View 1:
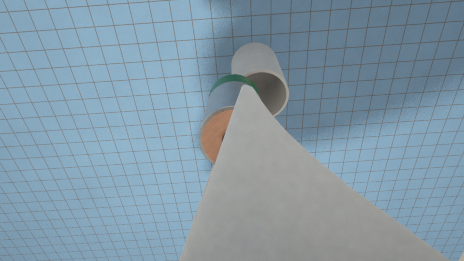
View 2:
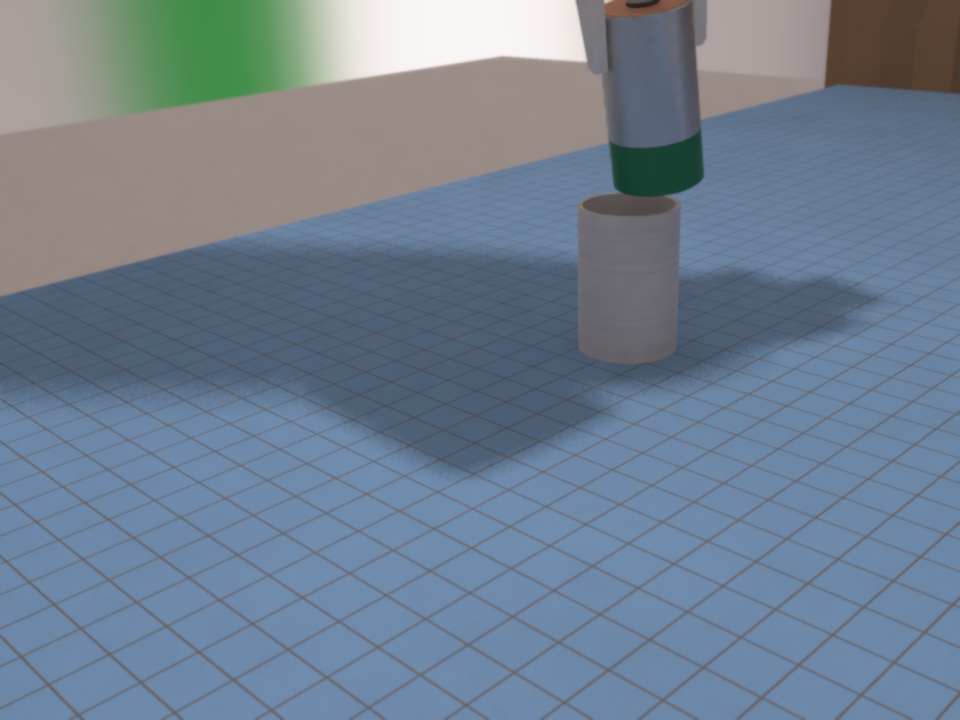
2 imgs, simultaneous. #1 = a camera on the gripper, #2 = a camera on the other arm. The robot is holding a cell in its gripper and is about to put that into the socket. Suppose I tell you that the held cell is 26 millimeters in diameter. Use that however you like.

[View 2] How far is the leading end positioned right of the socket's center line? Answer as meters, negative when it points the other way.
+0.0085
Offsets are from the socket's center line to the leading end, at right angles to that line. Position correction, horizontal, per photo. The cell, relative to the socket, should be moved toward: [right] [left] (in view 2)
Left
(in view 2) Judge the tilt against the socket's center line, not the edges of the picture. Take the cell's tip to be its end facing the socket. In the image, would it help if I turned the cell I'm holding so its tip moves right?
No
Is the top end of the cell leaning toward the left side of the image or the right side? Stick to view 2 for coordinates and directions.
Left side
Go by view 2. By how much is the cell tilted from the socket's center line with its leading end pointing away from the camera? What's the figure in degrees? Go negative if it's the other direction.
+9
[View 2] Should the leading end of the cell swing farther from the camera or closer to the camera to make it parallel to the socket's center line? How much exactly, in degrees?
closer, 9°
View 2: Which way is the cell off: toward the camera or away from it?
Toward the camera, 12.4 mm.
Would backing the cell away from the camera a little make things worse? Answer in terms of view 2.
No
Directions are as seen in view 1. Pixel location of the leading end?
[234, 99]
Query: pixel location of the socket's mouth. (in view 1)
[260, 96]
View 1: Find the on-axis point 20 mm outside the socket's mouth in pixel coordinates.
[264, 115]
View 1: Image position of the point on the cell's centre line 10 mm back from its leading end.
[234, 105]
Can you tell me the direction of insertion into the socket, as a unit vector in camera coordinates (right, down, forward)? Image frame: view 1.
[-0.02, -0.55, 0.83]
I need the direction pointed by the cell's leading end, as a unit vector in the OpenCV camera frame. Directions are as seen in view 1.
[0.00, -0.39, 0.92]
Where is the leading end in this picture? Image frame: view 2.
[658, 180]
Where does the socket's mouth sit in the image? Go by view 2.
[628, 204]
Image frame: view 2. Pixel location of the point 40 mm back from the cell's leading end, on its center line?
[646, 41]
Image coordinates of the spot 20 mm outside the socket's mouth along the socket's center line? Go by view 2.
[629, 138]
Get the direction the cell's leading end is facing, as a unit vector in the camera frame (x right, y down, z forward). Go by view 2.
[0.16, 0.86, 0.49]
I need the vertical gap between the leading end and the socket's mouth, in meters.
0.0101 m
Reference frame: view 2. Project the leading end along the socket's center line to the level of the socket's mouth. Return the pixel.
[657, 214]
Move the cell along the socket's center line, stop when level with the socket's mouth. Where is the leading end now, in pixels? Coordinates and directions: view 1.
[233, 90]
